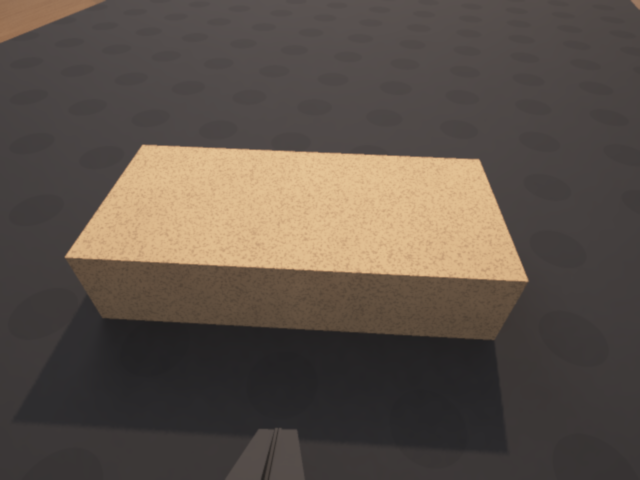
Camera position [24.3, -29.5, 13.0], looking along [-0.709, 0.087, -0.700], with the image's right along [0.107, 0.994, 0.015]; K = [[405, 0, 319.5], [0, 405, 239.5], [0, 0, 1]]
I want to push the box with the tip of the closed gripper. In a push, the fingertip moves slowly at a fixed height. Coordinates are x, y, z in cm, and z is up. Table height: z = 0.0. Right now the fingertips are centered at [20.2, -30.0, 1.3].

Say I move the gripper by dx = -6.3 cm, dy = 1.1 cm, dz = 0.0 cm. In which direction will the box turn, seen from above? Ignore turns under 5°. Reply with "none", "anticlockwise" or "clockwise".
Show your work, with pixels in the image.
The push goes from [278, 440] to [302, 266].
In the image, it goes mostly up.
The center of mass is at [302, 233]. Projected to the push's height, it's at [302, 239].
The push's line passes through the center of mass.
Pushing up, through the center of mass, slides it with almost no turn.
Answer: none

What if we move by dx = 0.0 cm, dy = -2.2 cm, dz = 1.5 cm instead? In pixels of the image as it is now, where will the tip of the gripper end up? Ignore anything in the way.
[184, 427]

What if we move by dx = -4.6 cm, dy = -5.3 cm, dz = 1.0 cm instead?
[108, 299]

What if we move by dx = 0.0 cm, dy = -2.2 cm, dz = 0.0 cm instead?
[197, 449]

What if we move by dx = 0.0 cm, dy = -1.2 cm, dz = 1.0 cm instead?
[229, 431]

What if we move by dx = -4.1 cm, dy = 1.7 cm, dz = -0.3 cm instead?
[321, 316]
